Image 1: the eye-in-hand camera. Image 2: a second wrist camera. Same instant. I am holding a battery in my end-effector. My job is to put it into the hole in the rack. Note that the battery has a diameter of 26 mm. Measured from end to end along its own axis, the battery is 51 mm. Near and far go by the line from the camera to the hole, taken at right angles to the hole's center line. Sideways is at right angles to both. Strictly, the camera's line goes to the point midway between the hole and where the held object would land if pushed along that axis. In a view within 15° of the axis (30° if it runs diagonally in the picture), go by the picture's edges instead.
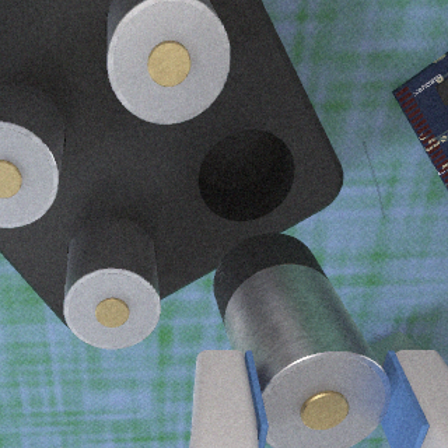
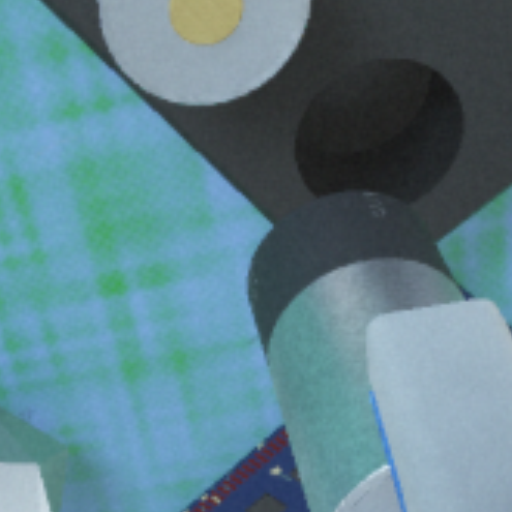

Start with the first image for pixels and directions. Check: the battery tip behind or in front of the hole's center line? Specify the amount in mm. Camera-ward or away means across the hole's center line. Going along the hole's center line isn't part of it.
behind, 11.4 mm
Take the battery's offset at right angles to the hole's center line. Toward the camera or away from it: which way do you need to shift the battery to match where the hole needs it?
Toward
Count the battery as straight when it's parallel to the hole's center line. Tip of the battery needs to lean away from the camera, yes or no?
No
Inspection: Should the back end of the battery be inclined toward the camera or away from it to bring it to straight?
The back end should be inclined 2° away from the camera.
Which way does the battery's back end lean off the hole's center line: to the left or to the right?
right
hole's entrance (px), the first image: (246, 177)
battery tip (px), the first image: (264, 280)
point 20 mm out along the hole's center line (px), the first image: (259, 209)
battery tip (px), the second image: (339, 272)
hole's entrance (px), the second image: (379, 140)
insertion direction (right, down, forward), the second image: [-0.03, -0.66, 0.75]
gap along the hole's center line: 34.0 mm
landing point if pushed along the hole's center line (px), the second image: (302, 157)
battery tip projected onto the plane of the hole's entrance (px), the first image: (243, 217)
